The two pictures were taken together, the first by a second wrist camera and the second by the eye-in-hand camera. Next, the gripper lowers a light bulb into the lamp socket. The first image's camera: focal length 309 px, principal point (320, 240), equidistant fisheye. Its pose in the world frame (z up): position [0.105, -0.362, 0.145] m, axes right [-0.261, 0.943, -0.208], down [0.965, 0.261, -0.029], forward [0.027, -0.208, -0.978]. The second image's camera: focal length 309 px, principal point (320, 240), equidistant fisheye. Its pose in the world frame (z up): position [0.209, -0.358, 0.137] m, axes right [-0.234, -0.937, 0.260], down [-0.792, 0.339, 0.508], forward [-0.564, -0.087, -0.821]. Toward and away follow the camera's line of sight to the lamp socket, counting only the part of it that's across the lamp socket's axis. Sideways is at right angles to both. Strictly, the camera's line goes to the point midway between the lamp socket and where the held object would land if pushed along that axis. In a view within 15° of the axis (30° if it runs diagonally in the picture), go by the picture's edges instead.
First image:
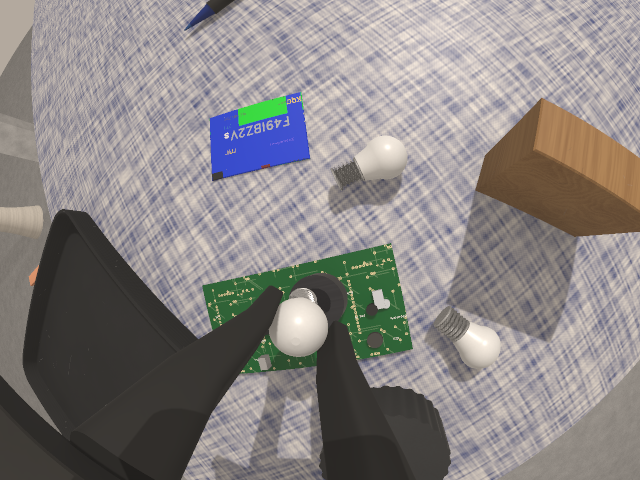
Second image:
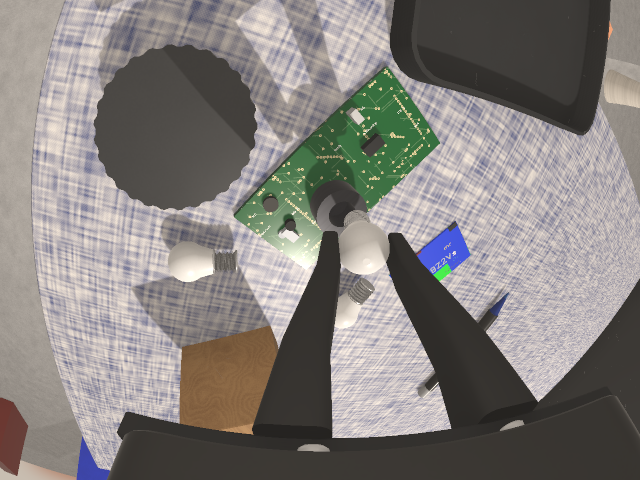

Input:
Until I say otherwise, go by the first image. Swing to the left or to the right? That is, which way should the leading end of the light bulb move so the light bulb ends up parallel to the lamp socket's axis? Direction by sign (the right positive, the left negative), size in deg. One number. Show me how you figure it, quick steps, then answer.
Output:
Leading end at (303, 300)
30 mm back along its center line: (297, 334)
If it were straight, that would be at (278, 315)
The difference has a component of 17.2 px to the right
At about 3.01 px/mm, that's 17.2 / 3.01 = 5.7 mm
Its tail end leans asin(5.7 / 30) = 11° that way, so its leading end points to the left
=> 11
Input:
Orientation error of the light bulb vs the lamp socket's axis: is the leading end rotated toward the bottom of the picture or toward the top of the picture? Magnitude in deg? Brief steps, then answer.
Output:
Leading end at (303, 300)
30 mm back along its center line: (297, 334)
If it were straight, that would be at (278, 315)
The difference has a component of 18.3 px toward the bottom of the picture
At about 3.03 px/mm, that's 18.3 / 3.03 = 6.0 mm
Its tail end leans asin(6.0 / 30) = 12° that way, so its leading end points toward the top of the picture
=> 12° up
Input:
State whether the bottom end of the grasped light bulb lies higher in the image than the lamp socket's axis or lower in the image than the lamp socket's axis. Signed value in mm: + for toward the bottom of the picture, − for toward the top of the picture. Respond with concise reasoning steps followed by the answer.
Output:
Leading end at (303, 300), lamp socket at (315, 303)
Gap along the axis ≈ 7.8 mm
Pushed straight in, it lands at (307, 297)
Its miss has a component of 5.1 px toward the top of the picture
Scale that way ≈ 2.27 px/mm
Offset = 5.1 / 2.27 = 2.2 mm
=> -2.2
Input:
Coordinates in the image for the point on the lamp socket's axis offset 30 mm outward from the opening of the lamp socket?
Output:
(296, 318)
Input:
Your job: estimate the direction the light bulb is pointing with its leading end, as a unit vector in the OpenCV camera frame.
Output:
[0.01, -0.17, 0.99]
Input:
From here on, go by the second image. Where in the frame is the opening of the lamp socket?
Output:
(342, 214)
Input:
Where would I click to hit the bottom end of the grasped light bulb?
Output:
(356, 221)
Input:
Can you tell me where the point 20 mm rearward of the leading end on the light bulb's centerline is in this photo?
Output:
(361, 242)
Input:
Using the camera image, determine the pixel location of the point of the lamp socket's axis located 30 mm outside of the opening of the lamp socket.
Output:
(367, 249)
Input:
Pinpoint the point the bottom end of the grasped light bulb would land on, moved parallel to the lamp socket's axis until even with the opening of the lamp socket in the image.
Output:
(350, 214)
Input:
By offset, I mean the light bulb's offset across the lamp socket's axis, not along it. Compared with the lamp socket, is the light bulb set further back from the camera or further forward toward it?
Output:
Further back
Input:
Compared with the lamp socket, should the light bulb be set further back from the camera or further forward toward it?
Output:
Further forward
